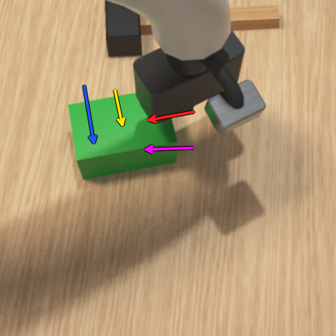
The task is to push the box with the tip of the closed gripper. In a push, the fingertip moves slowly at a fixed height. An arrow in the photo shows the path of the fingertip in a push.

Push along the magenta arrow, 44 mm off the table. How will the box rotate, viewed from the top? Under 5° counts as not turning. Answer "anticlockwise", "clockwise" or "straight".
clockwise

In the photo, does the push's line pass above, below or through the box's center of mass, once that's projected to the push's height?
Below it

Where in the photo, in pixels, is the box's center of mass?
(123, 134)

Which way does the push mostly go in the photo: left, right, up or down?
left

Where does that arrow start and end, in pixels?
From (192, 147) to (145, 149)
